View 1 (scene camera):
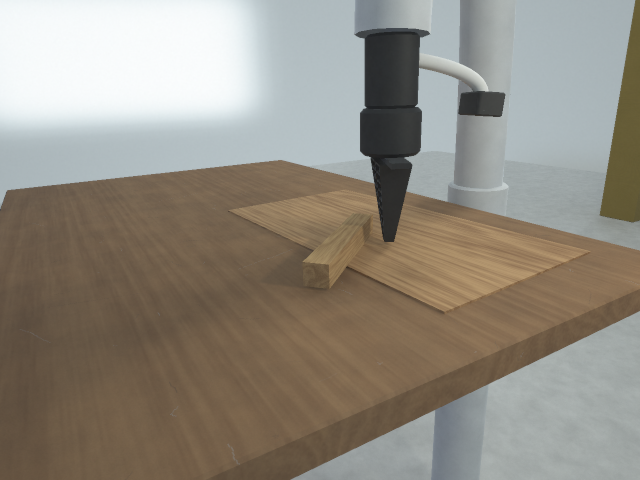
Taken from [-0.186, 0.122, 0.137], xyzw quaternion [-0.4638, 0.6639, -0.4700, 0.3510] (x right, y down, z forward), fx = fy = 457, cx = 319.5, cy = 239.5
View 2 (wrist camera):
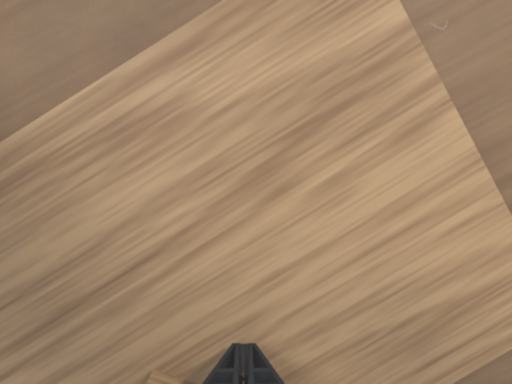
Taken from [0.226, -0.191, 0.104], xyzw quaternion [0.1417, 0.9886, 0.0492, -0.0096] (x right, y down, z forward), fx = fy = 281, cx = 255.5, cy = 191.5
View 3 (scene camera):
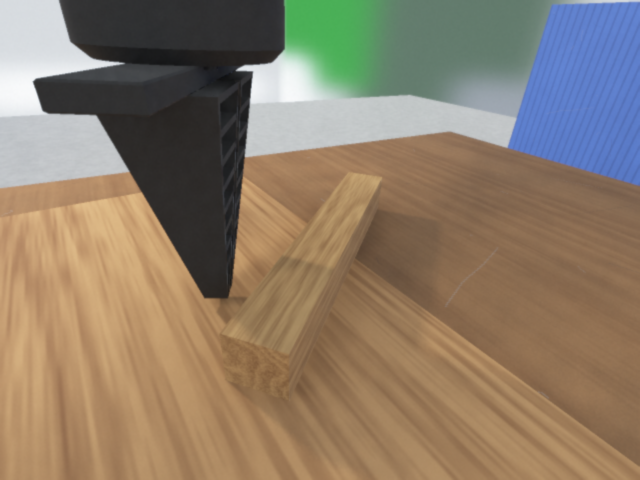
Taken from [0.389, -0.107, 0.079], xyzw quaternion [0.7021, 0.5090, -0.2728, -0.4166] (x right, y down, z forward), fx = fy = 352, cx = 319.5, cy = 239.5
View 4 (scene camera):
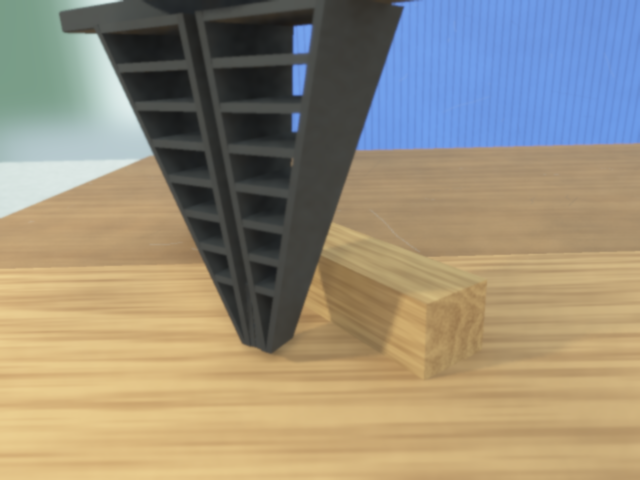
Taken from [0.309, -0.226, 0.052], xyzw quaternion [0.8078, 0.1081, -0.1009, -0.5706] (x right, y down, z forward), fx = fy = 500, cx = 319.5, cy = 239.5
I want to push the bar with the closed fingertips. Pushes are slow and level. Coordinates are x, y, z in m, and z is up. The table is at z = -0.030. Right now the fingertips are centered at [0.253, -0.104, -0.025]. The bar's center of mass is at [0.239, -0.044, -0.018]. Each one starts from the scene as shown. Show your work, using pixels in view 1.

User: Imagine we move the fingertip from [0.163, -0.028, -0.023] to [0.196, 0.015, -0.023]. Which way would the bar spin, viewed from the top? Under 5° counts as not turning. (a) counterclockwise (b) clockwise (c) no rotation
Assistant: Center of mass: [343, 245]
Path: [357, 277] to [301, 271]
Looking along the push, its line passes 0.071 m left of the center of mass.
Pushing on the left turns it clockwise.
Answer: b

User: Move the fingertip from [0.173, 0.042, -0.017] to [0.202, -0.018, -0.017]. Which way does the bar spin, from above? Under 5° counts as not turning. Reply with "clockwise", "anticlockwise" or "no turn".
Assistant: Center of mass: [343, 245]
Path: [278, 278] to [331, 258]
Looking along the push, its line passes 0.022 m right of the center of mass.
Pushing on the right turns it counterclockwise.
Answer: anticlockwise

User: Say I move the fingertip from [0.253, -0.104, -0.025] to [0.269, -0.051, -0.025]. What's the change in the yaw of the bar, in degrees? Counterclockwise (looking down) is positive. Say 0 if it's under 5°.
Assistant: Center of mass: [343, 245]
Path: [388, 240] to [339, 242]
Looking along the push, its line passes 0.030 m right of the center of mass.
Pushing on the right turns it counterclockwise.
Answer: 22

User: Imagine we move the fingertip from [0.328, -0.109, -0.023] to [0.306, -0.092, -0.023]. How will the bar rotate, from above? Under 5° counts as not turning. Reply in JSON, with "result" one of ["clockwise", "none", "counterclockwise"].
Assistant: Center of mass: [343, 245]
Path: [364, 221] to [359, 227]
Looking along the push, its line passes 0.004 m right of the center of mass.
That leaves almost no lever to turn it.
Answer: {"result": "none"}

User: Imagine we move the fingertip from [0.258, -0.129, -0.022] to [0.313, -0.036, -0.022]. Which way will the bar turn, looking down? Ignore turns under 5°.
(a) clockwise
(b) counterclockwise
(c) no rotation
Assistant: Center of mass: [343, 245]
Path: [405, 233] to [313, 230]
Looking along the push, its line passes 0.059 m right of the center of mass.
Pushing on the right turns it counterclockwise.
Answer: b
